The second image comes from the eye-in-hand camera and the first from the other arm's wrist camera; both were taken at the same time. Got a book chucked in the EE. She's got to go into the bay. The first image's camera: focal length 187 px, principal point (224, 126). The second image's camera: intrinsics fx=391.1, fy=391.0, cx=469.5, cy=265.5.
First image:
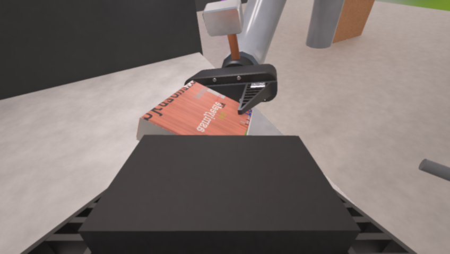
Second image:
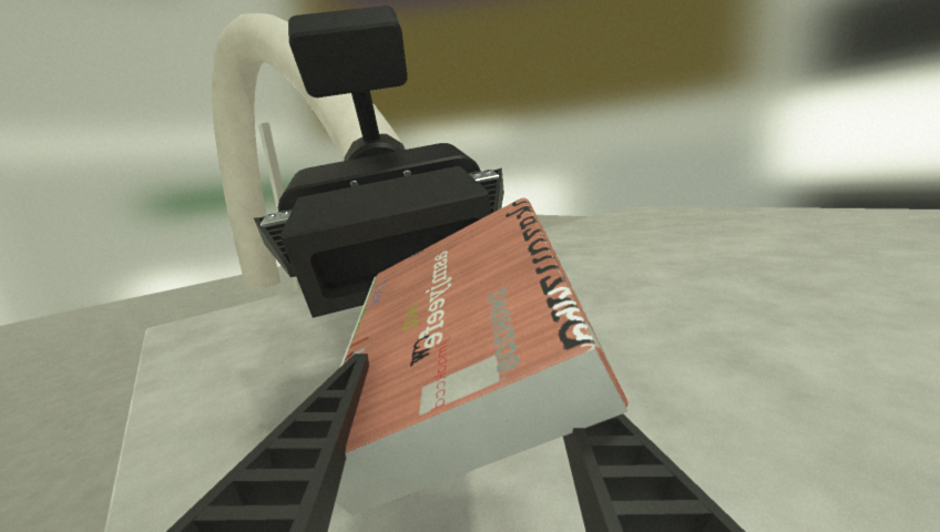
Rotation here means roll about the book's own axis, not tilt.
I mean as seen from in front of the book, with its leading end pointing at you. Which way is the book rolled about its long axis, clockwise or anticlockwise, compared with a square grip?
Clockwise
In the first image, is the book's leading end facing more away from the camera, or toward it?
Toward
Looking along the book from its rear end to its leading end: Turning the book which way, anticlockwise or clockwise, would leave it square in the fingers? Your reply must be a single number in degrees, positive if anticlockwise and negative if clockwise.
-30.3
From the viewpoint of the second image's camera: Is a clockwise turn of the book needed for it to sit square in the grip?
Yes
